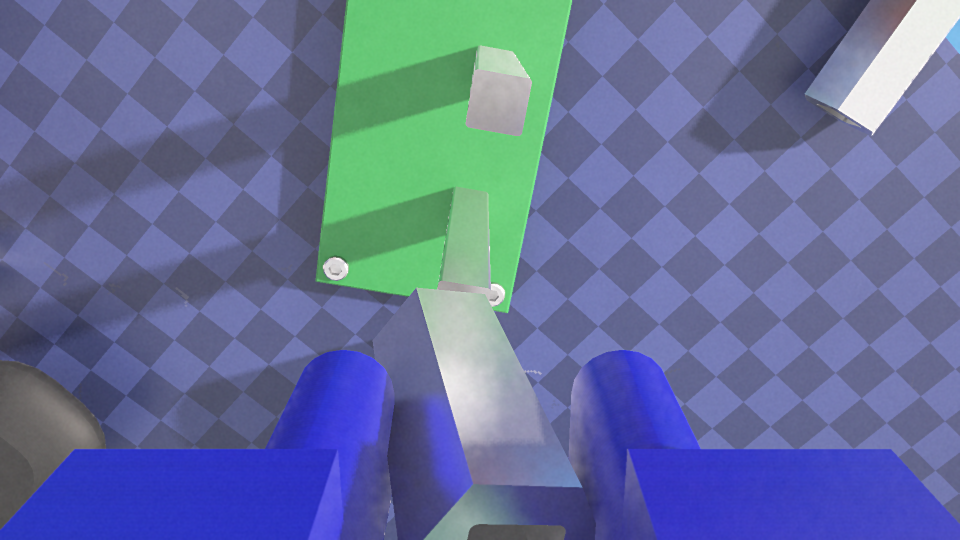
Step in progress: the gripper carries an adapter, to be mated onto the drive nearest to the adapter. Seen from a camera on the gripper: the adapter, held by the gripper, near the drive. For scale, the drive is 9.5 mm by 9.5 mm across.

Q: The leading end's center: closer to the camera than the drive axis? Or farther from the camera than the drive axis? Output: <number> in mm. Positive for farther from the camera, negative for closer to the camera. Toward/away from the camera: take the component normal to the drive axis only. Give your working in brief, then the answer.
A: Leading end at (441, 344), drive at (460, 308)
Gap along the axis ≈ 15.6 mm
Pushed straight on, it lands at (445, 307)
Its miss has a component of 0.2 px closer to the camera
Scale that way ≈ 5.14 px/mm
Offset = 0.2 / 5.14 = 0.0 mm
Answer: 0.0
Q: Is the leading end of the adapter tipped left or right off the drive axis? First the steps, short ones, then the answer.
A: Leading end at (441, 344)
30 mm back along its center line: (475, 454)
If it were straight, that would be at (428, 451)
The difference has a component of 47.5 px right
At about 8.18 px/mm, that's 47.5 / 8.18 = 5.8 mm
Its rear end leans asin(5.8 / 30) = 11° that way, so its leading end points left
Answer: Left
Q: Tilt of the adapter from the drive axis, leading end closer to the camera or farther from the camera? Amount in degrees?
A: 0°
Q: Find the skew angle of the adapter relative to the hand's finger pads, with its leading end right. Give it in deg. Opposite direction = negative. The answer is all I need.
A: -11
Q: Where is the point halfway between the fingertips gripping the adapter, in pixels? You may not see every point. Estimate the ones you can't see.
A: (482, 423)
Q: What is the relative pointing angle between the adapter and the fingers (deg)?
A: 11°
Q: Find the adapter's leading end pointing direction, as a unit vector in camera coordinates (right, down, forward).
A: [-0.19, -0.35, 0.92]
